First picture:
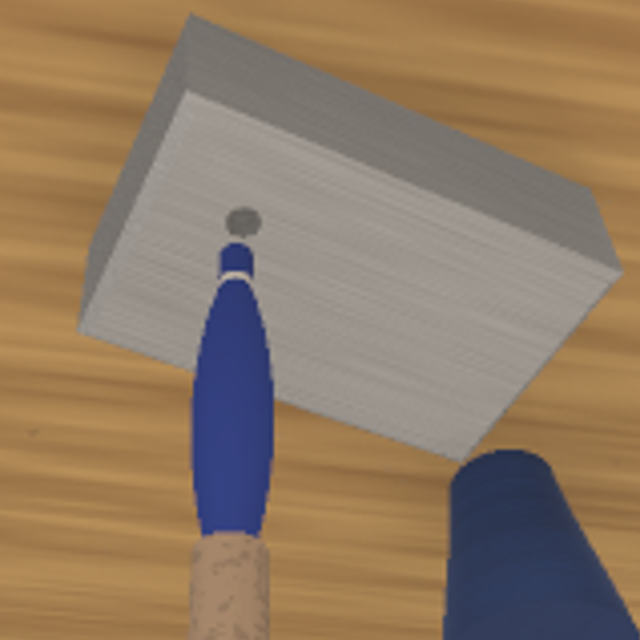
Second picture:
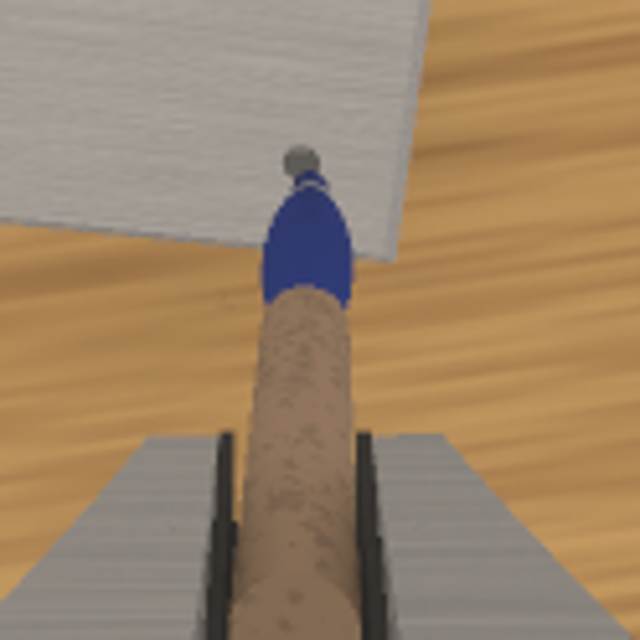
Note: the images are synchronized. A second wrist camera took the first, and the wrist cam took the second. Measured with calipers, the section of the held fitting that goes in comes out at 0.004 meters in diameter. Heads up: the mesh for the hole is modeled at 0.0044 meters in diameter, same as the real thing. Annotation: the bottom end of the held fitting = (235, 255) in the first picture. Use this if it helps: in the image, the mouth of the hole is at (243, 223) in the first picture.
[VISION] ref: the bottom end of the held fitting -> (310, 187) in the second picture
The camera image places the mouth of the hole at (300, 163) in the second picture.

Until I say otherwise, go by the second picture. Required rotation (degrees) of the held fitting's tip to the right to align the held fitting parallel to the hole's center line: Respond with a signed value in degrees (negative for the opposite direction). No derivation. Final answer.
-1
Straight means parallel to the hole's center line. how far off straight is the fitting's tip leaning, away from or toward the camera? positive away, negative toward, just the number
+8°
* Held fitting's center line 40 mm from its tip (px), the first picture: (230, 540)
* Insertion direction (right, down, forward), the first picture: [0.00, -0.72, 0.69]
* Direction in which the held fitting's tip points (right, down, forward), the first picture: [0.02, -0.81, 0.58]
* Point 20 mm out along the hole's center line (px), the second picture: (302, 243)
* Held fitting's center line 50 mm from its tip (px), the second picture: (303, 371)
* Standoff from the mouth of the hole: 7 mm
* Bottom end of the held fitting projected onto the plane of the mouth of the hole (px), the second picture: (309, 162)
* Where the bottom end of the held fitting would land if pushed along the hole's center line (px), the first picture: (235, 222)
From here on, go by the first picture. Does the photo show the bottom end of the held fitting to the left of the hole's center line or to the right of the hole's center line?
Left
